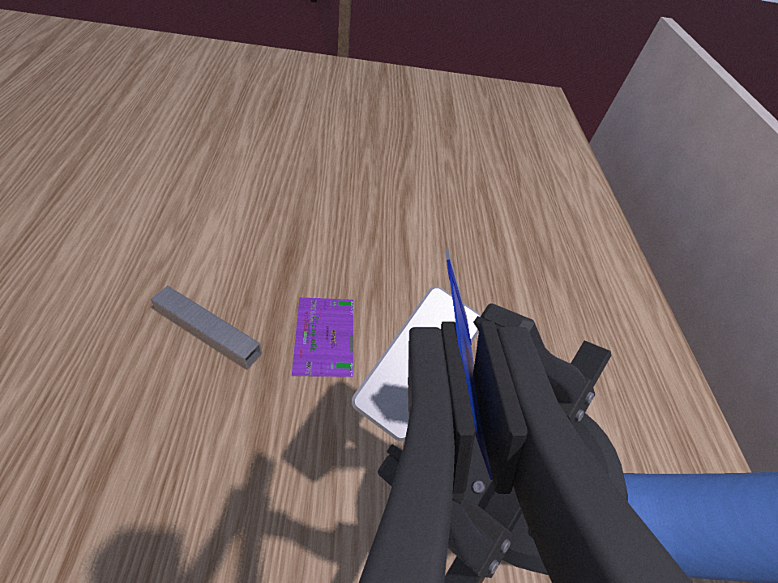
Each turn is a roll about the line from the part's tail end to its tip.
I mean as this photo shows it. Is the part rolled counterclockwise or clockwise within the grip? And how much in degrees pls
Counterclockwise, 17°

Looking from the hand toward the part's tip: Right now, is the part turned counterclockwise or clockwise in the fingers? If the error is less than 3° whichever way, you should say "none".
Counterclockwise

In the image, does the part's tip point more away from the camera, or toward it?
Away
